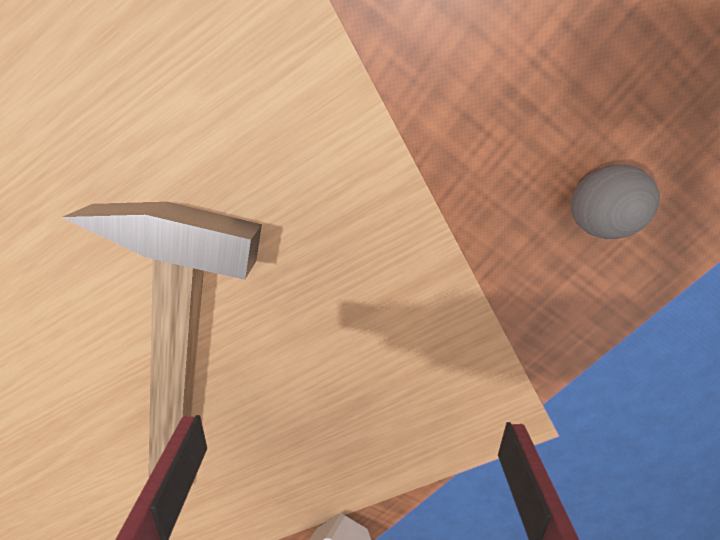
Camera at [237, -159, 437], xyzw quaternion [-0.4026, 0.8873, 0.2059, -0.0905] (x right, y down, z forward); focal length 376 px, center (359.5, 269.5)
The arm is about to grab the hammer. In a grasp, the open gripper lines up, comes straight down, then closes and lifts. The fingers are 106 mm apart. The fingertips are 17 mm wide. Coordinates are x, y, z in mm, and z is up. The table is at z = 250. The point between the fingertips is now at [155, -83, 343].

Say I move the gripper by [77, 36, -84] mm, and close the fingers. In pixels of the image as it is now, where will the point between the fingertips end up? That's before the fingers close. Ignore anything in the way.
[206, 253]

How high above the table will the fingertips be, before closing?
9 mm

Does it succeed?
Yes.

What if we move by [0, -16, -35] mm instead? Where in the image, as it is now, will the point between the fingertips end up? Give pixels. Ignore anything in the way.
[383, 349]

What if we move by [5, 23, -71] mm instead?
[318, 340]

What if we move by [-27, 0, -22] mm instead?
[396, 426]

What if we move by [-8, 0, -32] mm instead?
[366, 384]

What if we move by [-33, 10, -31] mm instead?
[385, 428]

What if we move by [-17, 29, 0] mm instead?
[327, 491]

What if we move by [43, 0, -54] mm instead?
[291, 283]
